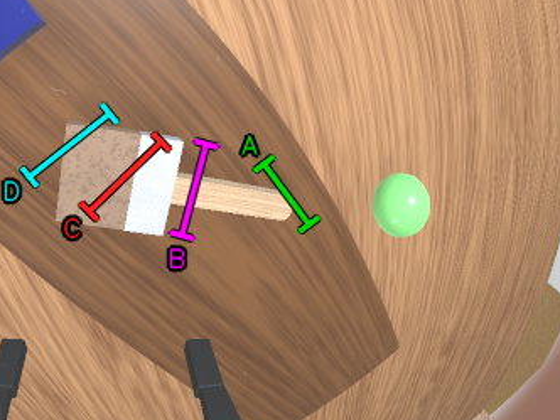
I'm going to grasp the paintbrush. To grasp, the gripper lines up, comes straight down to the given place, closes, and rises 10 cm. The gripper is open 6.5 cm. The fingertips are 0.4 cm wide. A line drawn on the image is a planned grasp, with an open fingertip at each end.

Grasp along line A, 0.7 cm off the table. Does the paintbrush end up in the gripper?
No.
